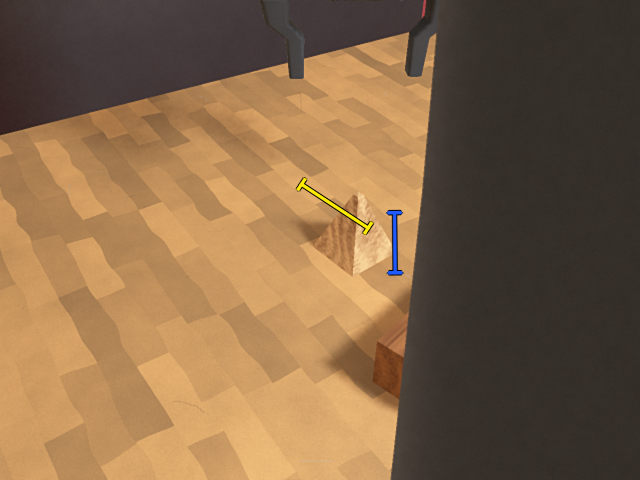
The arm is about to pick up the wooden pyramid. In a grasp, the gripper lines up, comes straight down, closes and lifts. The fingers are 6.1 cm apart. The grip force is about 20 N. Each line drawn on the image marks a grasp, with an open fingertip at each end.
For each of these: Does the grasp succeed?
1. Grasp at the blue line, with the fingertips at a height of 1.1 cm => No
